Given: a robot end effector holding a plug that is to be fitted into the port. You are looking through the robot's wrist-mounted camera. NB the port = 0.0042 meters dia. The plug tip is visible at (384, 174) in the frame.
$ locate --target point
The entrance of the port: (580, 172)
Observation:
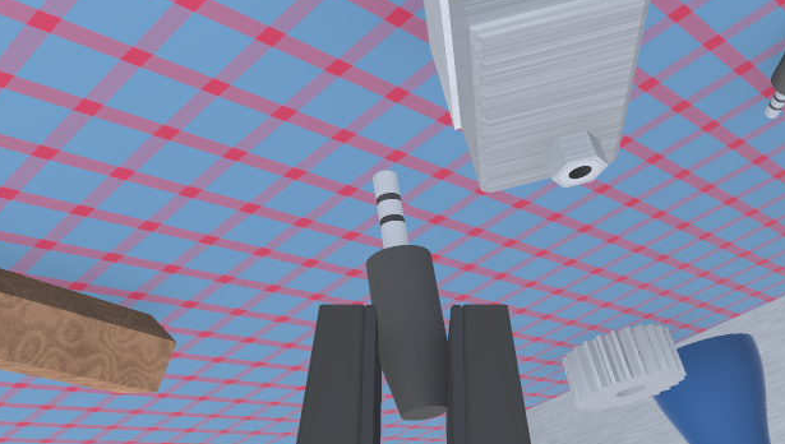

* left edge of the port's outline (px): (568, 175)
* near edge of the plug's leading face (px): (382, 170)
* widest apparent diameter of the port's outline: 24 px
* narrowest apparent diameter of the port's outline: 11 px
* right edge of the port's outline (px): (591, 168)
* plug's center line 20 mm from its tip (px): (405, 300)
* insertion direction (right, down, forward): [-0.22, -0.85, 0.47]
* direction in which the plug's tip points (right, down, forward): [-0.16, -0.86, 0.48]
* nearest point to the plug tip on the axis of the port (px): (590, 198)
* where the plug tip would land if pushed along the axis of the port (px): (376, 143)
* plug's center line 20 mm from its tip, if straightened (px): (414, 298)
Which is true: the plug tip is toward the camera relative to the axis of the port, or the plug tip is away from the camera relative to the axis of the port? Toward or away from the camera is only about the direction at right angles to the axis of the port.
toward
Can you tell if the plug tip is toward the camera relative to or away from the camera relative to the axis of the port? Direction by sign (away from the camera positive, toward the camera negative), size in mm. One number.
-28.7
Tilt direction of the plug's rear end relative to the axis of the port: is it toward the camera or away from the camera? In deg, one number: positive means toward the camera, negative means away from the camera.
+1
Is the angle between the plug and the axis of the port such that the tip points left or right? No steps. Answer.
right
